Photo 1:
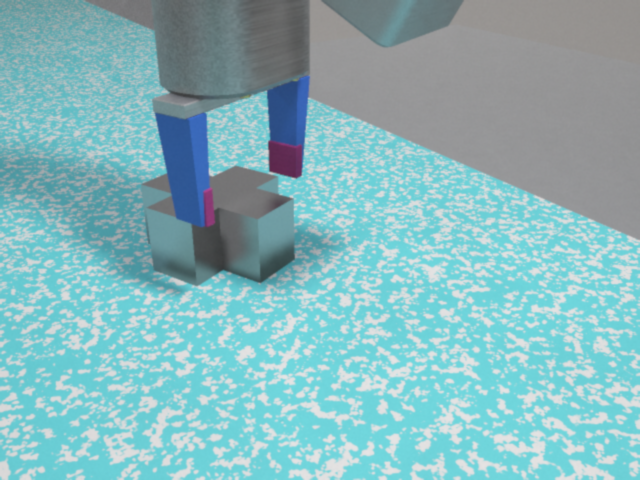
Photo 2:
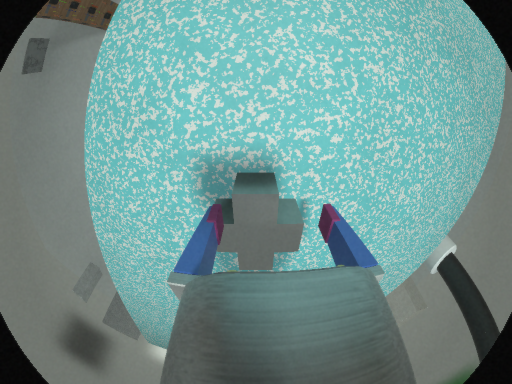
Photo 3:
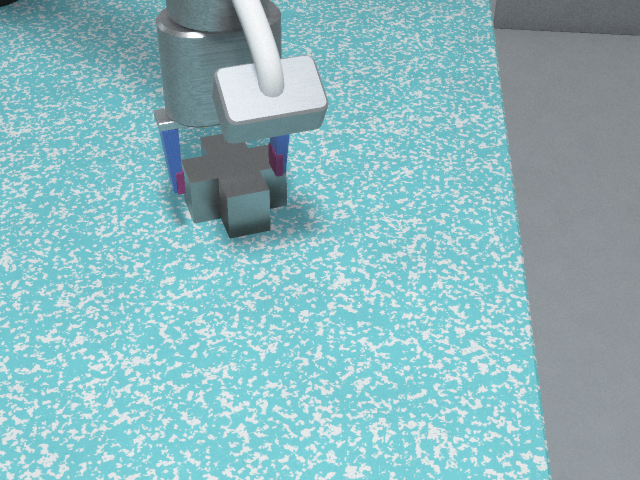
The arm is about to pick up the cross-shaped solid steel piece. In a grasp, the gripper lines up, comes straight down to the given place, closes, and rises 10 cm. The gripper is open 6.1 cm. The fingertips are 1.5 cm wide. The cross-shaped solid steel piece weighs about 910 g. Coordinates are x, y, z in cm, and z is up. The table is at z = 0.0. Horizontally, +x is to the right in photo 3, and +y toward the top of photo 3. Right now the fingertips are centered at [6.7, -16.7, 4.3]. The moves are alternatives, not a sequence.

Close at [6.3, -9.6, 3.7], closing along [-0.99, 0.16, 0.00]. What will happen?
The fingers miss it, and close on air.

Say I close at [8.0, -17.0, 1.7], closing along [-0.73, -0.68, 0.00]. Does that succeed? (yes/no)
no

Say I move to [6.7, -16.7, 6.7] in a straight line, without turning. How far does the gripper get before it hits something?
All the way
